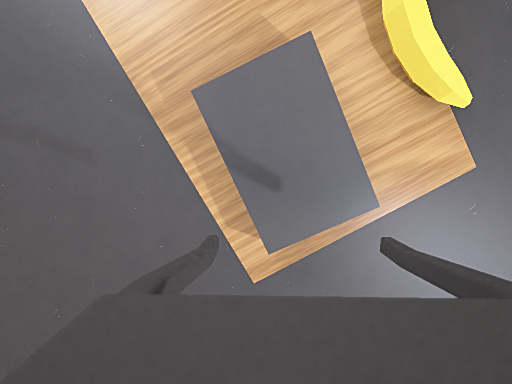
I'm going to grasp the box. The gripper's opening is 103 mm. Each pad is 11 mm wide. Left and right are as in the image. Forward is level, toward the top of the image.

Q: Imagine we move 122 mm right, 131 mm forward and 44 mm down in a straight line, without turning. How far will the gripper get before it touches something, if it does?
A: All the way
